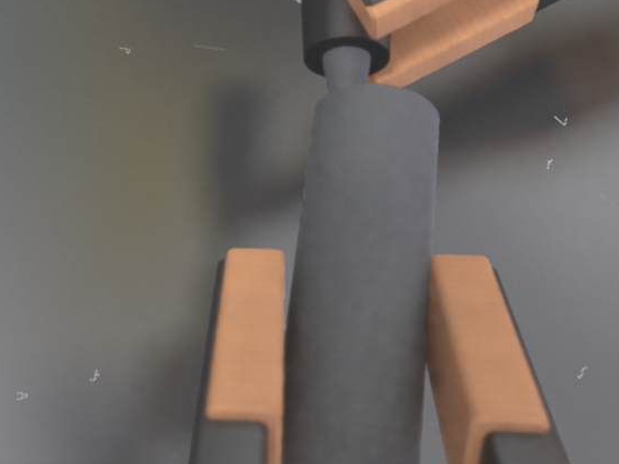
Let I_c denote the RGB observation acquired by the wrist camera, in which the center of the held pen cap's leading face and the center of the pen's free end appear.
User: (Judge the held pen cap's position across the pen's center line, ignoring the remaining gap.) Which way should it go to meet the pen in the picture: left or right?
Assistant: Left
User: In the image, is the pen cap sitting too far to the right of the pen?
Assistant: Yes
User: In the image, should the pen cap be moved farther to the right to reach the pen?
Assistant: No
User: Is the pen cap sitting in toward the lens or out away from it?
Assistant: in
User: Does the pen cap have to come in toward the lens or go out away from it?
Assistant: out
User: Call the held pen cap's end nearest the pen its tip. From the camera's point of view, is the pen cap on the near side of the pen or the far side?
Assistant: The near side.
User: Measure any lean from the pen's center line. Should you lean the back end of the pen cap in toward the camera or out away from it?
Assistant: away
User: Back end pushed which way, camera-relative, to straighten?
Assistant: Away from the camera.
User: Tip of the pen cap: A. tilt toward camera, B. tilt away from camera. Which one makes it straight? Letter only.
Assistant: A
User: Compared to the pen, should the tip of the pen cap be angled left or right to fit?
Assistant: Left.
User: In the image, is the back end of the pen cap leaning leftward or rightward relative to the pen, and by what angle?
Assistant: Leftward, 5.6°
